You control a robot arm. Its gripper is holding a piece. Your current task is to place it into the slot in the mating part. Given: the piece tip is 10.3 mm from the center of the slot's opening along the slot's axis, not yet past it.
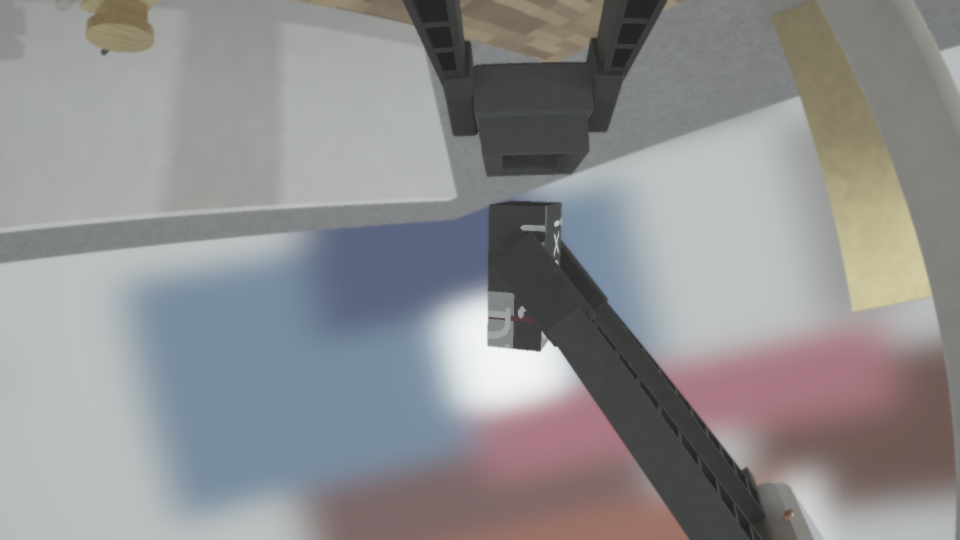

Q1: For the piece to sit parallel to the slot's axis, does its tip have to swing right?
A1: no
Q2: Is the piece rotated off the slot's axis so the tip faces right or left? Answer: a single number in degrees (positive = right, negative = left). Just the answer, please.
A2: 3
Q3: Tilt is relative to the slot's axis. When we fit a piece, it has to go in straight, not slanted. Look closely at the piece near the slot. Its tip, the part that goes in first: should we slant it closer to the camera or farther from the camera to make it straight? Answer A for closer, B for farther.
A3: B
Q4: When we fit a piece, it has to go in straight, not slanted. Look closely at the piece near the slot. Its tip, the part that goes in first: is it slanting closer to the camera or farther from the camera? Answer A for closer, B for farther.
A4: A
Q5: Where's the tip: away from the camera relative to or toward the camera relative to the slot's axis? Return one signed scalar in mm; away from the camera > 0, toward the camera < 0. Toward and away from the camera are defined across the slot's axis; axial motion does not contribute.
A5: 5.4
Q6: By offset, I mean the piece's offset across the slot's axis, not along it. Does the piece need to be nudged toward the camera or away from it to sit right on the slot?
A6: Toward it
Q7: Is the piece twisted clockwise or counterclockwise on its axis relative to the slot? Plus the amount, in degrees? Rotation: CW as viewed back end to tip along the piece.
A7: 16° counterclockwise
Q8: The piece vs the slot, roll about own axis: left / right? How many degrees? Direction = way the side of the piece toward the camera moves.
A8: 16° left
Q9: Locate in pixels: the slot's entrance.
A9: (532, 165)
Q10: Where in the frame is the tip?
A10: (527, 203)
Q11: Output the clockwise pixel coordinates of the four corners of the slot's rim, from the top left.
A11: (502, 156), (567, 155), (557, 172), (502, 173)
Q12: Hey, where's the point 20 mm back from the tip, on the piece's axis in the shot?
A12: (526, 270)
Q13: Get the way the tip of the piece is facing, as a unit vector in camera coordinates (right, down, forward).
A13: [0.01, -0.99, -0.17]
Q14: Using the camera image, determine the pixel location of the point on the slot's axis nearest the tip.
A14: (533, 200)
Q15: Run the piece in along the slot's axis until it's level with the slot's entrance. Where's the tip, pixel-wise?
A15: (526, 168)
